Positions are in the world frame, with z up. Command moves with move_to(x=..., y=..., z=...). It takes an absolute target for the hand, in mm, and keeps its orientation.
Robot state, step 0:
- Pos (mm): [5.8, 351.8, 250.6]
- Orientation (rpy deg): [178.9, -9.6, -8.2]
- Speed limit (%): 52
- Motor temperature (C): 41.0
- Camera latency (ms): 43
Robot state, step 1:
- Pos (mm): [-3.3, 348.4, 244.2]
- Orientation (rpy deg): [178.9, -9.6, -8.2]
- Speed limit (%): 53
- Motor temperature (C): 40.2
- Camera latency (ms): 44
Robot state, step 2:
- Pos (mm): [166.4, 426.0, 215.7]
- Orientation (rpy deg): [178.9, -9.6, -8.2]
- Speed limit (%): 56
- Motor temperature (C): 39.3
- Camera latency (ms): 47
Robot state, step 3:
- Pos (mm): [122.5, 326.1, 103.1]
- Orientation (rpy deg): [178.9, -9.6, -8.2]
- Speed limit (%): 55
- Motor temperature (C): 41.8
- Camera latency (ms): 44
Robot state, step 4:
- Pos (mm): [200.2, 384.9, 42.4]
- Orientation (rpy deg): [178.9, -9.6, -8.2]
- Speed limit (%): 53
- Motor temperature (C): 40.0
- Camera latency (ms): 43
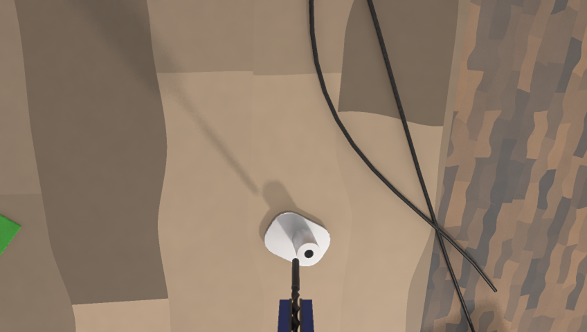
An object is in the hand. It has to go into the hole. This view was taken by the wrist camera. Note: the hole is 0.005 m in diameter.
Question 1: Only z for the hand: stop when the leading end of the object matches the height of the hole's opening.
move_to(x=200.2, y=384.9, z=40.7)
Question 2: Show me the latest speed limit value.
53%
